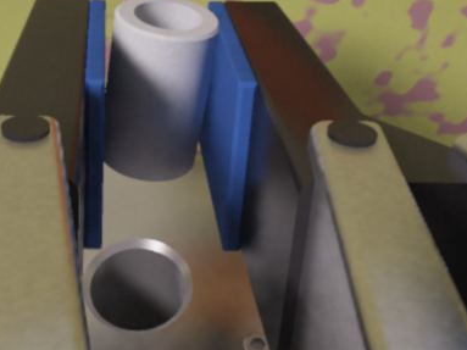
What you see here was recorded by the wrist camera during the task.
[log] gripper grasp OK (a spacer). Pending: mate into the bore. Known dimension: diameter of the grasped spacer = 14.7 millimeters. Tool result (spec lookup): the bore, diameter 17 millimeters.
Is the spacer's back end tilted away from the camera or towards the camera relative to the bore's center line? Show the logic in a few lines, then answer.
If it were straight, the spacer would be seen about 43° from end-on
It's seen about 57° from end-on
Its back end leans 57 - 43 = 14° away from the camera, so its tip points towards the camera
Answer: Away
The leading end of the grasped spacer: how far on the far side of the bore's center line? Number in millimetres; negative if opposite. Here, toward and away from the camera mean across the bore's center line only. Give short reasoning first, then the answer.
Tip at (146, 152), bore at (137, 283)
Gap along the axis ≈ 30.7 mm
Pushed straight in, it lands at (151, 271)
Its miss has a component of 11.9 px away from the camera
Scale that way ≈ 4.82 px/mm
Offset = 11.9 / 4.82 = 2.5 mm
Answer: 2.5
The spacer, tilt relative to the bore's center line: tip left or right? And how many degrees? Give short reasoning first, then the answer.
Tip at (146, 152)
20 mm back along its center line: (165, 34)
If it were straight, that would be at (142, 51)
The difference has a component of 24.0 px right
At about 7.29 px/mm, that's 24.0 / 7.29 = 3.3 mm
Its back end leans asin(3.3 / 20) = 9° that way, so its tip points left
Answer: 9 degrees left
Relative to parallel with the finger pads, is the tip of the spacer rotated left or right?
Left
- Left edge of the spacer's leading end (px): (98, 148)
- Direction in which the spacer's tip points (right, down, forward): [-0.11, 0.87, 0.47]
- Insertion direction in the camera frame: [0.05, 0.74, 0.67]
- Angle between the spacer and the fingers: 86 degrees
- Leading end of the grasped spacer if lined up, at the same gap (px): (130, 165)
